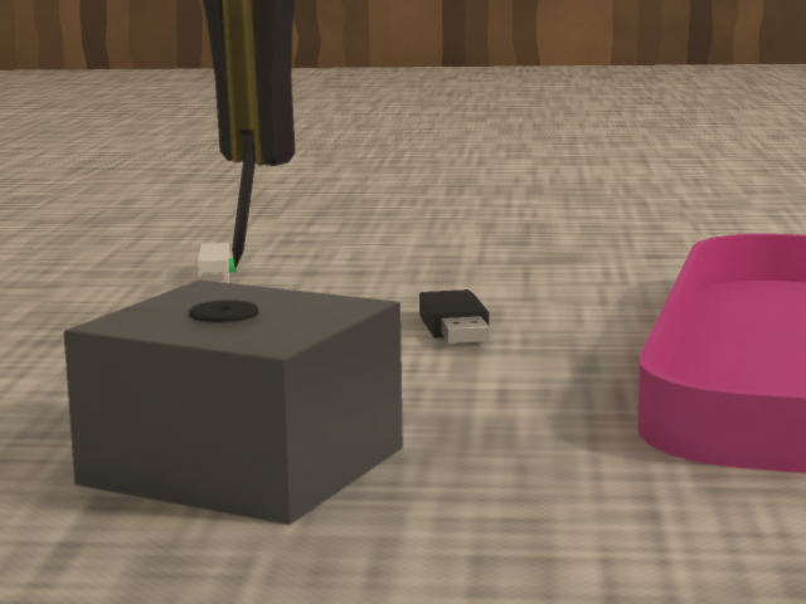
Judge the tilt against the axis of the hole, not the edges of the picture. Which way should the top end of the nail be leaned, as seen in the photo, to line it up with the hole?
Left
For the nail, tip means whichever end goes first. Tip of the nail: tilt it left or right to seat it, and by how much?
Right by 9°
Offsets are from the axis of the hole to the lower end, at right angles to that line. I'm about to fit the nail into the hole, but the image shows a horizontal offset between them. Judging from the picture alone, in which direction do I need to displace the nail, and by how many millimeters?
Left, 3.0 mm.
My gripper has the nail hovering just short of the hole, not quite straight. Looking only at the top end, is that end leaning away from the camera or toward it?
Toward the camera.
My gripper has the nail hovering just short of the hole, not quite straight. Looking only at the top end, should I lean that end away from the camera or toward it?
Away from the camera.
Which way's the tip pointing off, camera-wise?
Away from the camera.
